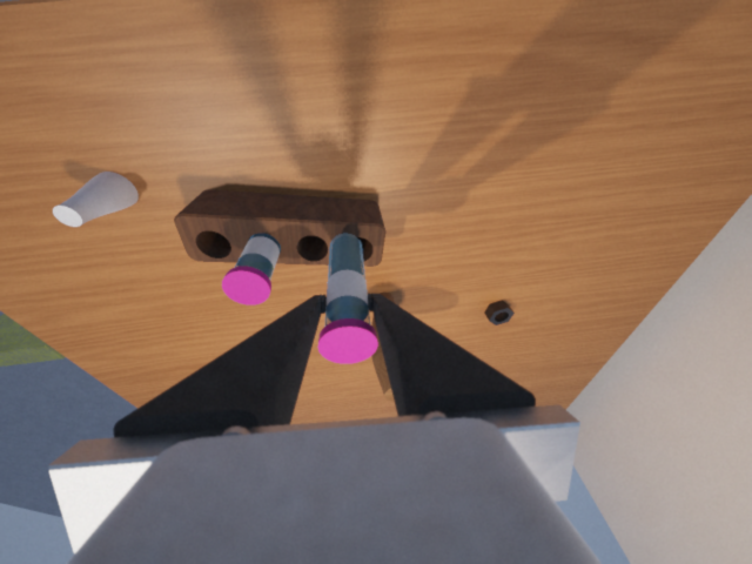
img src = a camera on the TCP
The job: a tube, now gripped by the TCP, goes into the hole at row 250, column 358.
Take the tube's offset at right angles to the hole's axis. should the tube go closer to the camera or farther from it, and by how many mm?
farther from the camera, 14 mm

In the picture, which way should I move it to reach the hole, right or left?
right

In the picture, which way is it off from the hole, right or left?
left
